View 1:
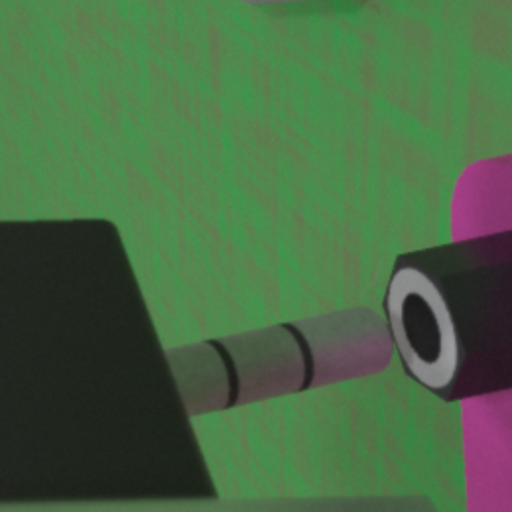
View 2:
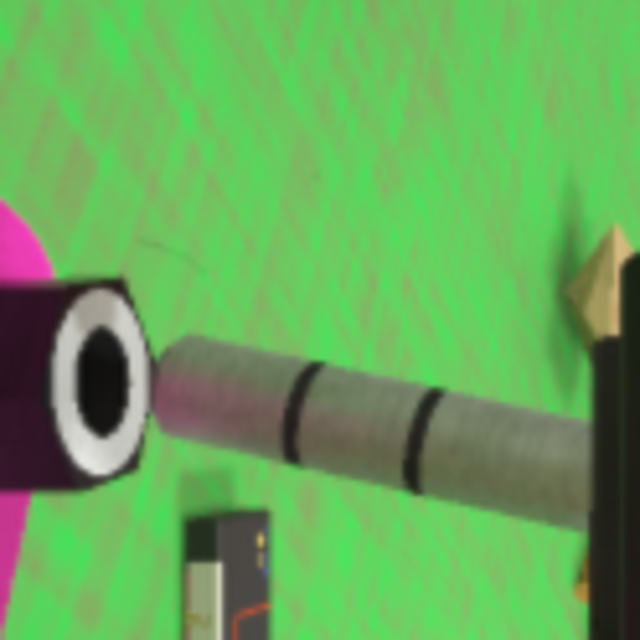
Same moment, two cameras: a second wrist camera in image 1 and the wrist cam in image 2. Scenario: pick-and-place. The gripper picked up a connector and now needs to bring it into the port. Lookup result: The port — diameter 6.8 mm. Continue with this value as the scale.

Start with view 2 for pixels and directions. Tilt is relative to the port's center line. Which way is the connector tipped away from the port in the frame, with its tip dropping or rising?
rising
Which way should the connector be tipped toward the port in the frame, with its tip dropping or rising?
dropping
